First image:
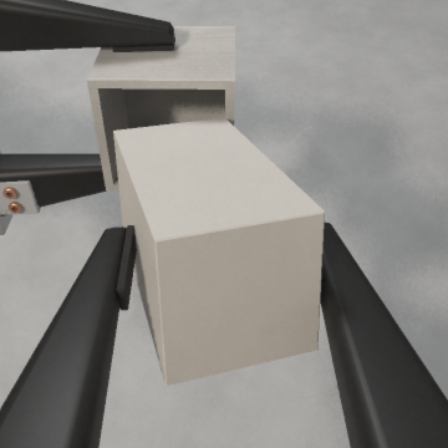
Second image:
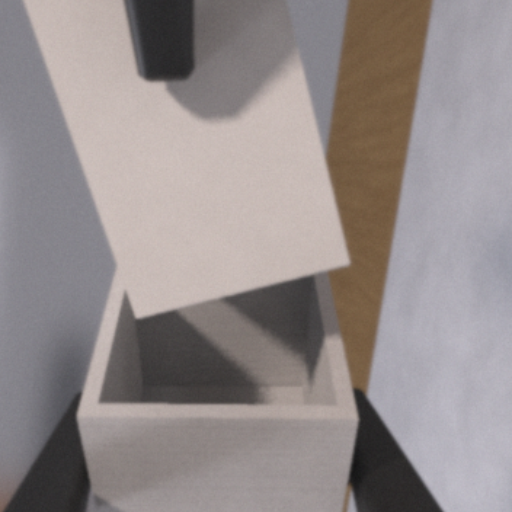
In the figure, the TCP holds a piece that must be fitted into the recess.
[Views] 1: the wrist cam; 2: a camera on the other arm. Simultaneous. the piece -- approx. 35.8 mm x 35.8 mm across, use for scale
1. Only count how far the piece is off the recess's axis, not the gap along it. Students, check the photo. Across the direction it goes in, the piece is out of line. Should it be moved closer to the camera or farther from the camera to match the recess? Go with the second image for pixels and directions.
Closer
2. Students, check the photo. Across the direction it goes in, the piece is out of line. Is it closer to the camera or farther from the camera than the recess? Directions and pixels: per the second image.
Farther
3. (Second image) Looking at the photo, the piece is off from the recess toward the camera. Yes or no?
No
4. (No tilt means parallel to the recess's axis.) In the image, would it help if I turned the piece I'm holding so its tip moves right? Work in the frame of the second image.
No
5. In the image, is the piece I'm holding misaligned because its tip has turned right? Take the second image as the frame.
Yes
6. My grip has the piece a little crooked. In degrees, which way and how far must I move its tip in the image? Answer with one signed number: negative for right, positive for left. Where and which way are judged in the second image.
16°
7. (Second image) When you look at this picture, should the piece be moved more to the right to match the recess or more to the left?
left
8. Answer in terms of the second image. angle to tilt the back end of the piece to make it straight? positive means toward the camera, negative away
+19°
